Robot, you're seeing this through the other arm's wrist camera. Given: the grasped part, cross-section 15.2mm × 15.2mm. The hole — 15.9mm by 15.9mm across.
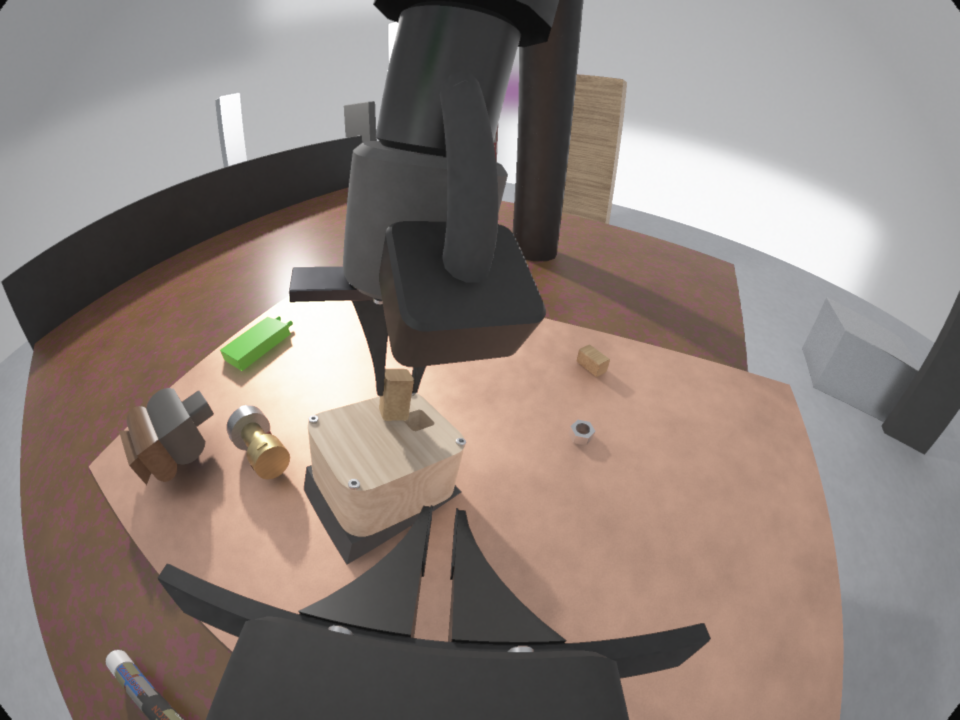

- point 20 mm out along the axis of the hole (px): (421, 392)
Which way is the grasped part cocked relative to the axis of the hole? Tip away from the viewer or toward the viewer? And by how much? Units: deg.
7° toward
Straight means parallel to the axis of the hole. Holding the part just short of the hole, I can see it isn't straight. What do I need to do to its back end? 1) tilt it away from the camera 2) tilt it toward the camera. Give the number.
2
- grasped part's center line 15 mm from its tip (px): (396, 390)
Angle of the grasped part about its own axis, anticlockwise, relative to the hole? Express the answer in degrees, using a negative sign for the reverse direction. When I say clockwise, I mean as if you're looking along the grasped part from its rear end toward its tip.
-19
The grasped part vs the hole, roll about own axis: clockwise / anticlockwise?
clockwise
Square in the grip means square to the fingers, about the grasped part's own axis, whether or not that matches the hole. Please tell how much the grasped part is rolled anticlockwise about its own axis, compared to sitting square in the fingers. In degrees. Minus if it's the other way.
1
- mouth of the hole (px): (417, 420)
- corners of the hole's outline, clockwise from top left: (398, 415), (421, 408), (436, 424), (413, 432)
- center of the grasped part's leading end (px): (393, 413)
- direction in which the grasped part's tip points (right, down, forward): [-0.20, 0.91, 0.35]
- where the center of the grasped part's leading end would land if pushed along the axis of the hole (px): (393, 415)
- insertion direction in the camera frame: [-0.21, 0.86, 0.47]
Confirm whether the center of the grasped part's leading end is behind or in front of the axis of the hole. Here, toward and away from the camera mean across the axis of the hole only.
behind
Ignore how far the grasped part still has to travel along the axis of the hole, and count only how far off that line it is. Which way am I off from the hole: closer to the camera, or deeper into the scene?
Deeper into the scene.
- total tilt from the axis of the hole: 7°
